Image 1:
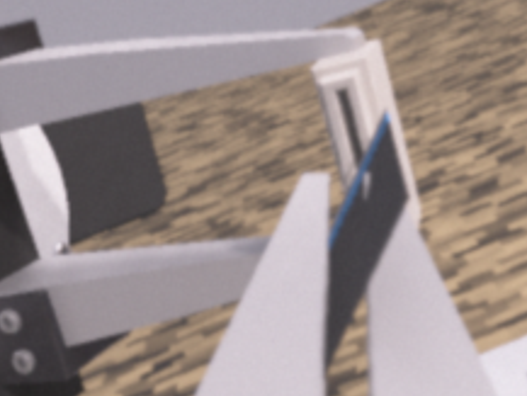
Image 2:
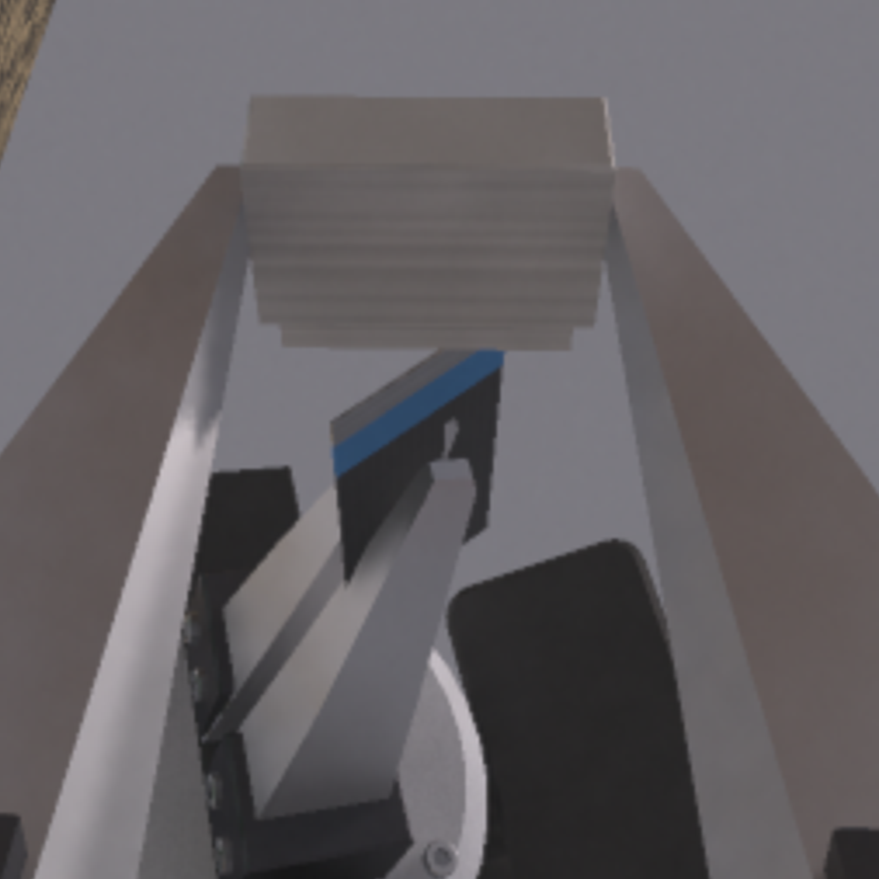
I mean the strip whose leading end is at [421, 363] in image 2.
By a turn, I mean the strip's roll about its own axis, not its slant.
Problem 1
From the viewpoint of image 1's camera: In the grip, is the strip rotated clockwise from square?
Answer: yes

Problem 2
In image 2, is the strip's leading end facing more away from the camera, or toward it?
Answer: toward
